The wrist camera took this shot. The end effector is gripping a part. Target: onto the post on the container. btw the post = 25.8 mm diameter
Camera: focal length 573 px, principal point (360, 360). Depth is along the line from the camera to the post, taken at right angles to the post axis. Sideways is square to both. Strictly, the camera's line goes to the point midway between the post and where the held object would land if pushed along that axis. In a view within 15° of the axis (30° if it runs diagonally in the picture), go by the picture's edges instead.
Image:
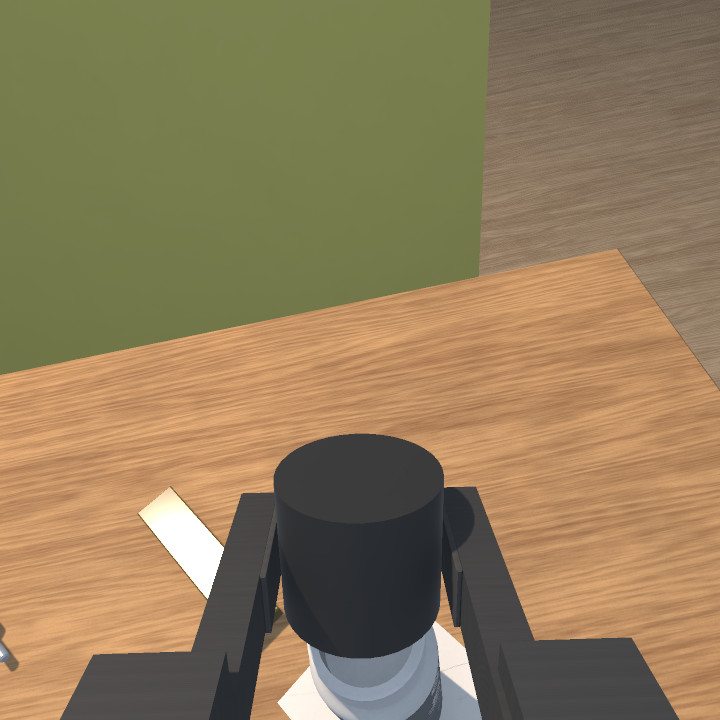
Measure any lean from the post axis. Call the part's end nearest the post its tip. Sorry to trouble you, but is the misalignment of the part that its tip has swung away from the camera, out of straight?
No

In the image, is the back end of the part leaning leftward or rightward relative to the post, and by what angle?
Rightward, 16.0°

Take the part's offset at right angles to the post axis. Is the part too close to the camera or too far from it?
Too far

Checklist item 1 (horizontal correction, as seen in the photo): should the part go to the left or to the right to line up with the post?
Left

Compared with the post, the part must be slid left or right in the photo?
Left

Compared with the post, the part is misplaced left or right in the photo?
Right
